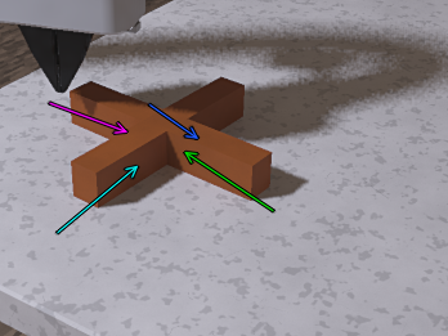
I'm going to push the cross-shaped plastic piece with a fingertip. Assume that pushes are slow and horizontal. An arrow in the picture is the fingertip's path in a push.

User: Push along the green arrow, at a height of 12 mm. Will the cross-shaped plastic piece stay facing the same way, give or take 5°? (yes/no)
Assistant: no
